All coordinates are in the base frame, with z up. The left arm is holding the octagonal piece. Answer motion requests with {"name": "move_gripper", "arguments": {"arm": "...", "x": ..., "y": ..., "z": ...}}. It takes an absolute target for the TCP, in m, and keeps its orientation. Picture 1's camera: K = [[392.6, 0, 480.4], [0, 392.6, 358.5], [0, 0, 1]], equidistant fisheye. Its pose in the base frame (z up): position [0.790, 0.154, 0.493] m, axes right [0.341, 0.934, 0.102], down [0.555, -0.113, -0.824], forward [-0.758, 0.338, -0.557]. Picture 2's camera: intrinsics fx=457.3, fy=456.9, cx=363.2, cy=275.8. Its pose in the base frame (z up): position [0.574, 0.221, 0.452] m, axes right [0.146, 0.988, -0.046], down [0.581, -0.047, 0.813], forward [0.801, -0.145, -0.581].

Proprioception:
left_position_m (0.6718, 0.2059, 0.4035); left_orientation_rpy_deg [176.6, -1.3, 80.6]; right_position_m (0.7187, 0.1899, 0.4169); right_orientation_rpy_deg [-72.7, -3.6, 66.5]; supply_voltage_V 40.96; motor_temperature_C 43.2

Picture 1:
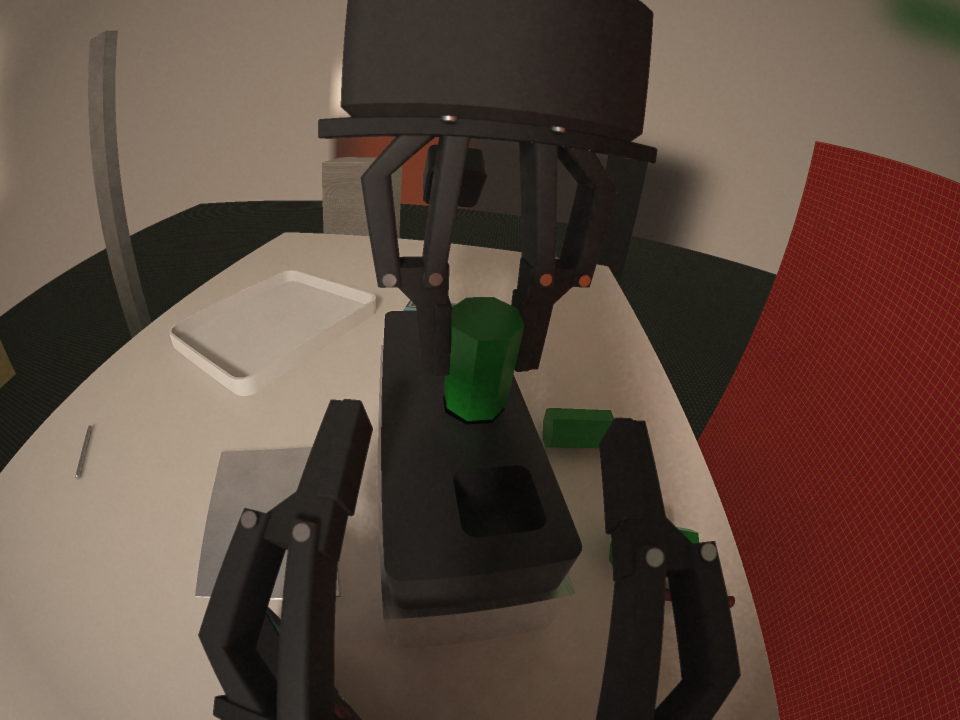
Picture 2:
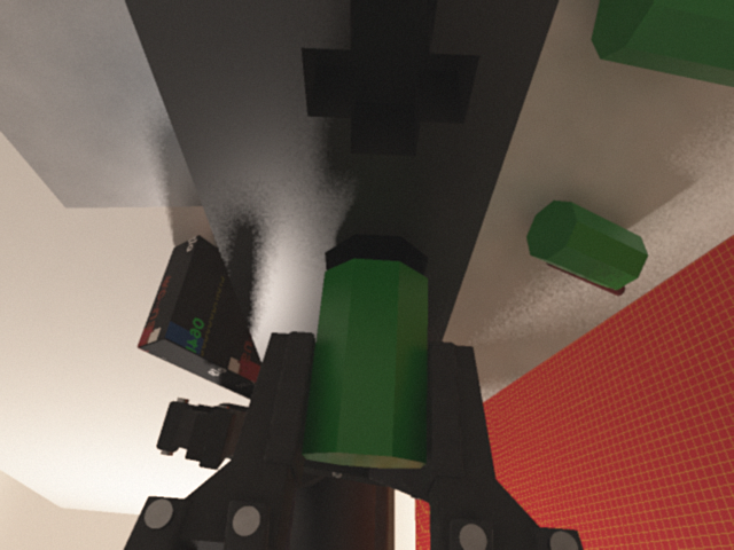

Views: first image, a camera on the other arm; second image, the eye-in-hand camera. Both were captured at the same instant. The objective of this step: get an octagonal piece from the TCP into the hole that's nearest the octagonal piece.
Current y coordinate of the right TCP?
0.1899 m
